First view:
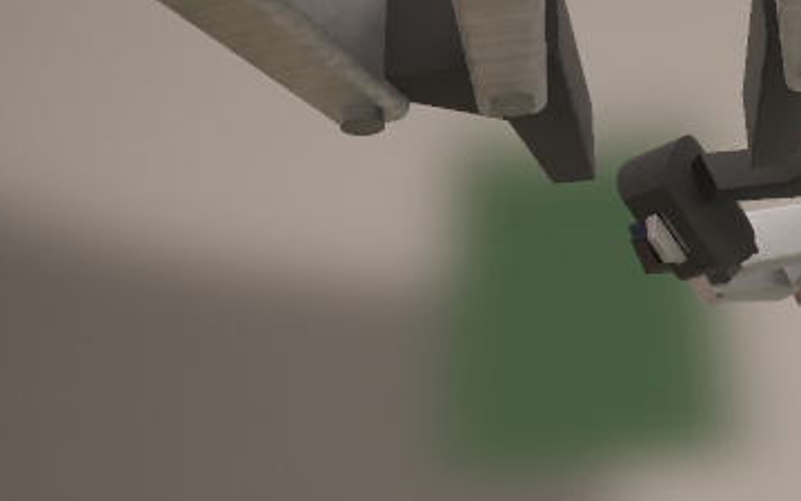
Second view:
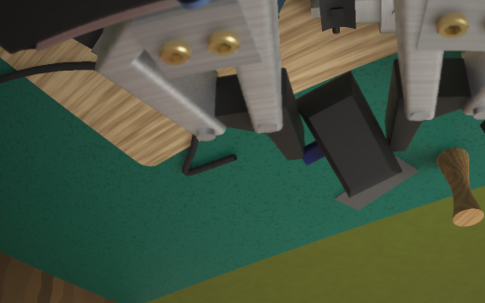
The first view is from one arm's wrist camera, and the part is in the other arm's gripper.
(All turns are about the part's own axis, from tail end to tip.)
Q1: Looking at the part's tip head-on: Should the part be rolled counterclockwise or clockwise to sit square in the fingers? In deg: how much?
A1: 24 deg counterclockwise
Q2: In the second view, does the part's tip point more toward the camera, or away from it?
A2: Away
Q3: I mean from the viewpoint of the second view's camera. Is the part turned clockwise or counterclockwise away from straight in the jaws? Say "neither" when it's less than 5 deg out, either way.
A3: Counterclockwise
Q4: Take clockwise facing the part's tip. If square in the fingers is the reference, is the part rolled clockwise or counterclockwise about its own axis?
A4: Clockwise
